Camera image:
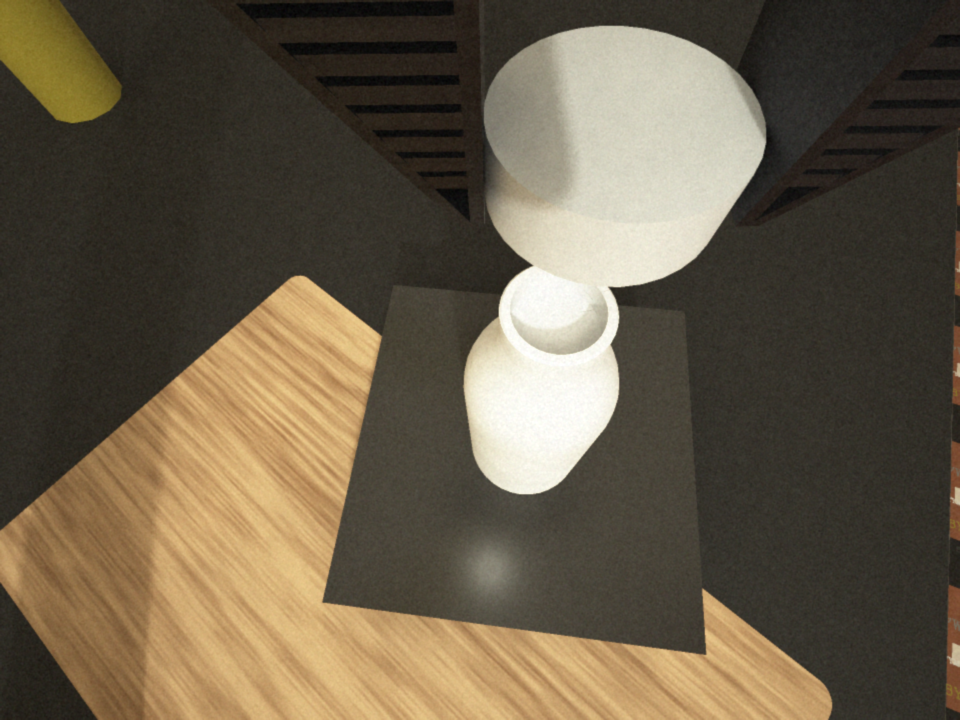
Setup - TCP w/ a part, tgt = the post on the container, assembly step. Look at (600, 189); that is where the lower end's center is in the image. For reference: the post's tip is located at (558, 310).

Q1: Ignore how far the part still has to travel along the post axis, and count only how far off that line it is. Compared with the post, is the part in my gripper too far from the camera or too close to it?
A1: It's too close to the camera.
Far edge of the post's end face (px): (571, 264)
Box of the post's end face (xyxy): [501, 262, 616, 362]
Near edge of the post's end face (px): (544, 360)
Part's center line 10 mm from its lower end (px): (616, 132)
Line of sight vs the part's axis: 45 deg
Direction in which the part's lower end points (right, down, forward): [0.02, 0.40, 0.91]
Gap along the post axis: 43.3 mm
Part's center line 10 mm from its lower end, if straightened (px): (616, 132)
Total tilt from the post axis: 0 deg
